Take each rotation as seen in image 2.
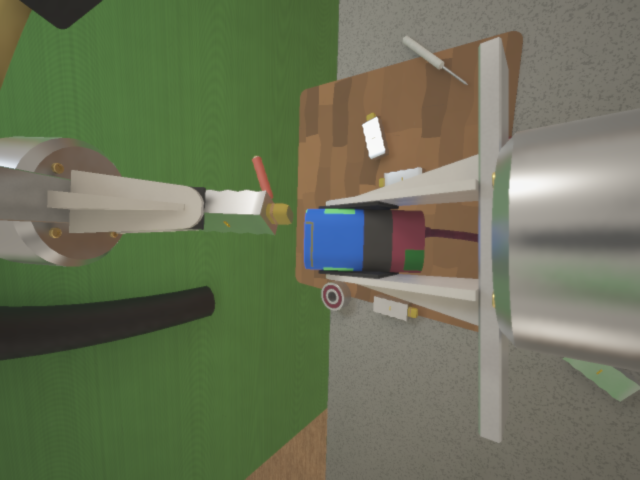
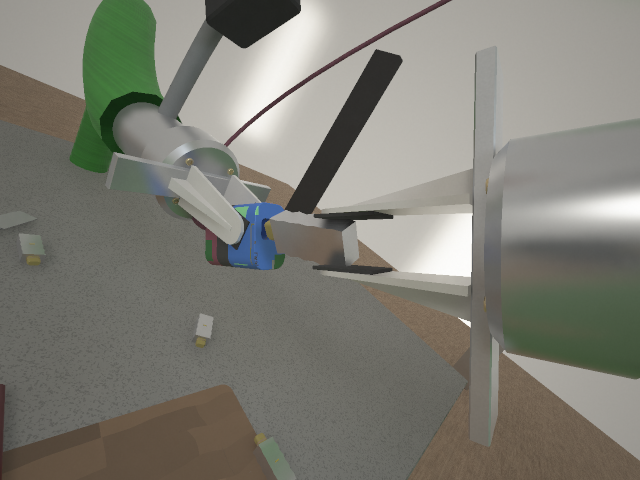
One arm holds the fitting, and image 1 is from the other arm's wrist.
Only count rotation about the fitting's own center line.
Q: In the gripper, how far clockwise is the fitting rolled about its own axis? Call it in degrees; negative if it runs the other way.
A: -26.3
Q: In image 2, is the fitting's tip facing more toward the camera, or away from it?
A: away
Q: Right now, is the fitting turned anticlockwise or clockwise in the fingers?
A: anticlockwise
